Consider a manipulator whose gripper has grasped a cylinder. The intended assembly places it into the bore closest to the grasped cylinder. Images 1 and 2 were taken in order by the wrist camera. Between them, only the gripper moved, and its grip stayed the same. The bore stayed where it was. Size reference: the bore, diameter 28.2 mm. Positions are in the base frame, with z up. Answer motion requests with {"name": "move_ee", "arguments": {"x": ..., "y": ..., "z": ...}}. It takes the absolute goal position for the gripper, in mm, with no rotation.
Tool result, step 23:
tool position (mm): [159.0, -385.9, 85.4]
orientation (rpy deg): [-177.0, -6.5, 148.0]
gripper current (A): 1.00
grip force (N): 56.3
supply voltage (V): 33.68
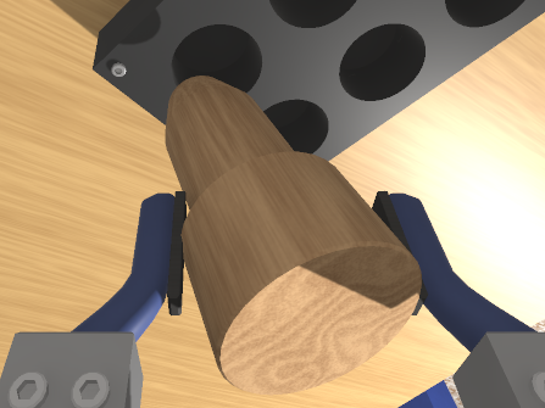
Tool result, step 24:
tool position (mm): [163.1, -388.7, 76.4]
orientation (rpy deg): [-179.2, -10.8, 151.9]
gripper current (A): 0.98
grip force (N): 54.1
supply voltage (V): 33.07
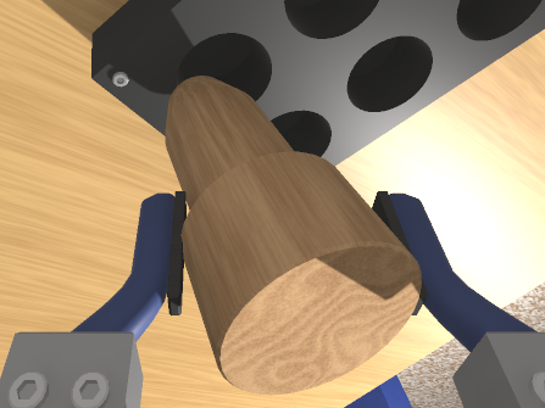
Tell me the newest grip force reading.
54.1 N

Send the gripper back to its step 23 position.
{"name": "move_ee", "arguments": {"x": 159.0, "y": -385.9, "z": 85.4}}
